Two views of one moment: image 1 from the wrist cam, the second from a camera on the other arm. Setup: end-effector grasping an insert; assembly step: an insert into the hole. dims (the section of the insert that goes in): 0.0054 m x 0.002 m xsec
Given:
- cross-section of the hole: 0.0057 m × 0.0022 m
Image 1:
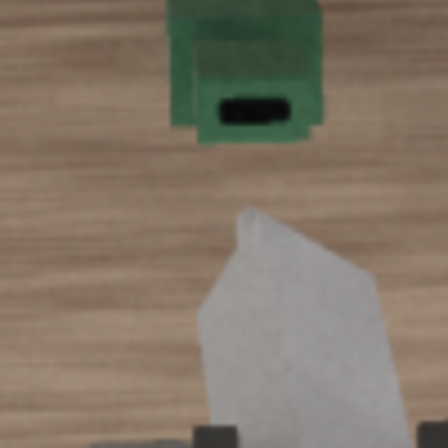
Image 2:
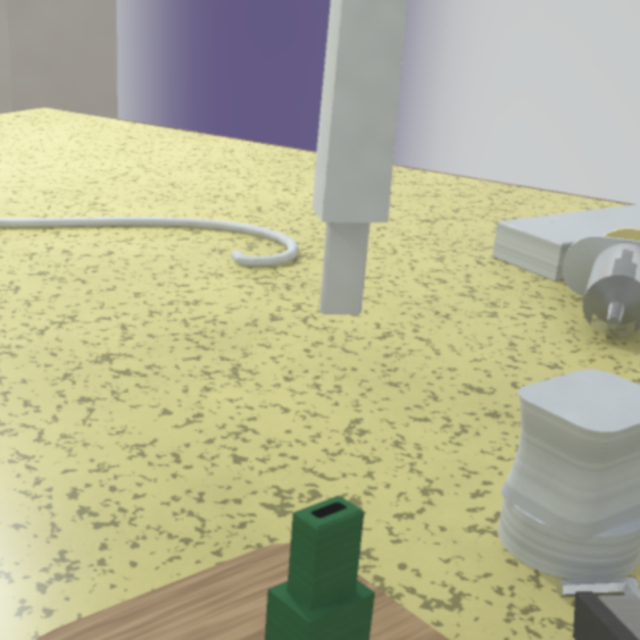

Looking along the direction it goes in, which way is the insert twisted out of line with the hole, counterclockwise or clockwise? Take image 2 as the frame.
It's twisted 32° clockwise out of line.

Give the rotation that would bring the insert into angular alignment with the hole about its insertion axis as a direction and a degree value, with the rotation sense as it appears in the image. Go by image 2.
anticlockwise 32 deg

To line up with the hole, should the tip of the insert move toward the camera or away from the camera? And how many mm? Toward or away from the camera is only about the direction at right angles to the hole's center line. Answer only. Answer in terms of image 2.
1.0 mm toward
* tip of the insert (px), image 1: (273, 235)
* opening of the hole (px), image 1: (254, 110)
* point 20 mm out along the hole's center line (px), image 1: (267, 178)
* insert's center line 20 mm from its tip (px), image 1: (291, 333)
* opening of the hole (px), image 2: (328, 509)
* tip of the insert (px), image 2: (340, 312)
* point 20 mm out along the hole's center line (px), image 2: (340, 382)
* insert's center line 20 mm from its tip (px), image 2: (354, 158)
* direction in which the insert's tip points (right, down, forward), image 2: [-0.03, 0.91, 0.41]
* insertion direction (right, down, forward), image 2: [-0.03, 0.91, 0.41]
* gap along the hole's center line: 29.5 mm
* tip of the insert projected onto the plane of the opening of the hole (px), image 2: (322, 505)
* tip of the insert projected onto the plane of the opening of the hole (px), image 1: (253, 127)

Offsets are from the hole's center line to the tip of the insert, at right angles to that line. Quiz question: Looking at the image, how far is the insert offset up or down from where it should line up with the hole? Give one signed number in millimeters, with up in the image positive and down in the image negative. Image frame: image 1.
-1.4 mm

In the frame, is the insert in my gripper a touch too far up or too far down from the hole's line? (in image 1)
down
